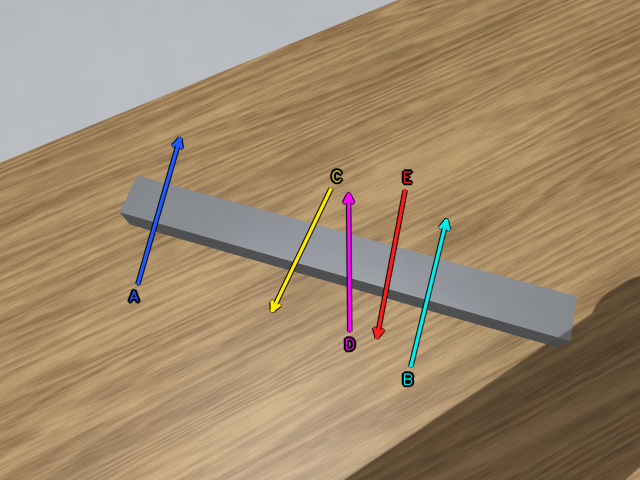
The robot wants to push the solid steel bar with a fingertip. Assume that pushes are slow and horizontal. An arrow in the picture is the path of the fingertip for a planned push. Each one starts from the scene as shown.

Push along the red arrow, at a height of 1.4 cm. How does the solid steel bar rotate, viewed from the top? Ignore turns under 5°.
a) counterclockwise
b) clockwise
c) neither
b

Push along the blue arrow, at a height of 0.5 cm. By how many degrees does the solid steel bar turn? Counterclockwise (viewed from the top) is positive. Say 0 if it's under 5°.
-24
